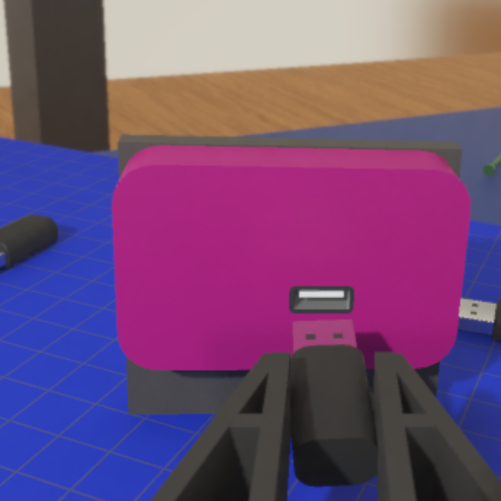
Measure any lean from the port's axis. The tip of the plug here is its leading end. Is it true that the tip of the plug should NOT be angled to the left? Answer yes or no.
no
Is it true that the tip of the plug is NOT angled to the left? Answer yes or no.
yes
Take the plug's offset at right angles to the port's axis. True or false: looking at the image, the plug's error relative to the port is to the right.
False
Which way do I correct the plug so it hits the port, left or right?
right
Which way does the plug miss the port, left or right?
left
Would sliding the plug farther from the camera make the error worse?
No
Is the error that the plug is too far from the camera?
No
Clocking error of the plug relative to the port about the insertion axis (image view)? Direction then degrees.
CCW 3 deg
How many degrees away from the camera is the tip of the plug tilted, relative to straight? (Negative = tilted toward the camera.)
-6°
